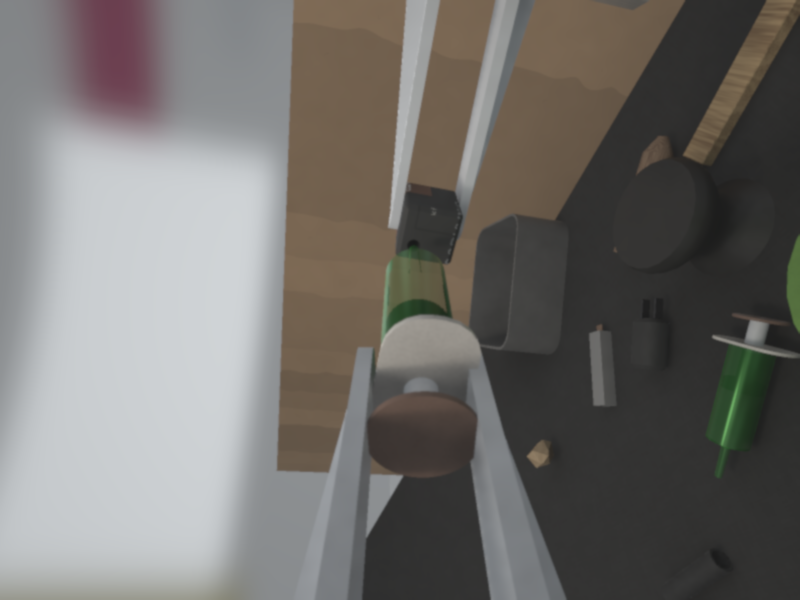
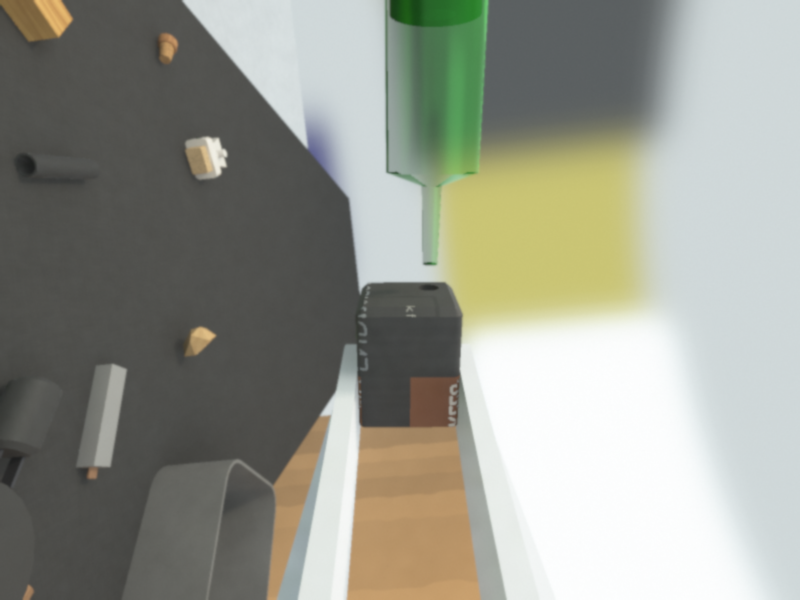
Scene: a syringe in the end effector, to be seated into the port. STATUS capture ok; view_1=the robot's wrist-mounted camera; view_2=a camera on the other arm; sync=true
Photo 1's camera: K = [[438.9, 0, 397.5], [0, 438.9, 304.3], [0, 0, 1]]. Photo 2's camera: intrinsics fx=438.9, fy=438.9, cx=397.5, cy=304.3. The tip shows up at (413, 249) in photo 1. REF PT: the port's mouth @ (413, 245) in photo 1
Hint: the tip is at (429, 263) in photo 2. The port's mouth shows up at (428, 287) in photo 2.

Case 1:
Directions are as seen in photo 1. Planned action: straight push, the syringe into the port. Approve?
Not yet. Move the syringe 1.1 mm to the far side. Then guide it straight in.
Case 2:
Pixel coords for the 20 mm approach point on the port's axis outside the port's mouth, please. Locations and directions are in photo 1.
(414, 268)
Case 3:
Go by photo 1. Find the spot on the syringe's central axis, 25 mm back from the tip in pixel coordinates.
(415, 280)
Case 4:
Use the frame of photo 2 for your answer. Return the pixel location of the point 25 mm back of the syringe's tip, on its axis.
(432, 156)
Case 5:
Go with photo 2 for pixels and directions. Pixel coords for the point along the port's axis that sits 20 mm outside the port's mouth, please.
(430, 206)
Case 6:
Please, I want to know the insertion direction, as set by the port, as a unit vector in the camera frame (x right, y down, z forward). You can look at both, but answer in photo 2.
[0.00, 0.95, 0.33]
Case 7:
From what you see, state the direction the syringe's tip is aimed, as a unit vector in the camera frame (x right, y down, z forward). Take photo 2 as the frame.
[0.00, 0.95, 0.33]
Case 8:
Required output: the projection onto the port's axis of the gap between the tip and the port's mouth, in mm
6.4
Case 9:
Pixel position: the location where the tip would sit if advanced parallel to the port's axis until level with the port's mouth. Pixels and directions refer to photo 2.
(429, 288)
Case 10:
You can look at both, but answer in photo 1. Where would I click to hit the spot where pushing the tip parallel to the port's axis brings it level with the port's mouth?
(413, 243)
